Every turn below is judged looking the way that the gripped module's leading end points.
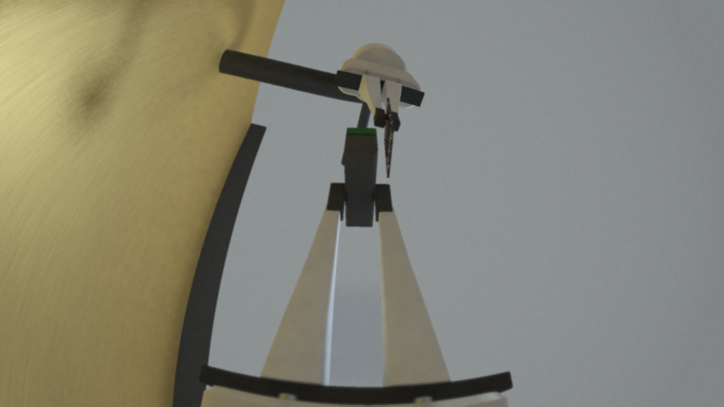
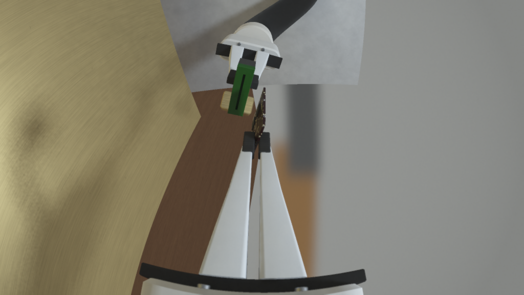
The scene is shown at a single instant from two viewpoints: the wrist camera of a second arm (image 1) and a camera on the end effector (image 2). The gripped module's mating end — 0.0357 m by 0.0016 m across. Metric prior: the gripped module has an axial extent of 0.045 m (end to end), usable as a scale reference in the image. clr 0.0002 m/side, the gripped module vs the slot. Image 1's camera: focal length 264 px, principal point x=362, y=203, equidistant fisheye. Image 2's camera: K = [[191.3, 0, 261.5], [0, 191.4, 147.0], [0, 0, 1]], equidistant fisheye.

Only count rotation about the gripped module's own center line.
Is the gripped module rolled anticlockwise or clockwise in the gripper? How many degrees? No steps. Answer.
Clockwise, 13.2 deg

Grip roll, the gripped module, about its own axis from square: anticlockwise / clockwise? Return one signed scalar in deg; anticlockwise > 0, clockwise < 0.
-13.2
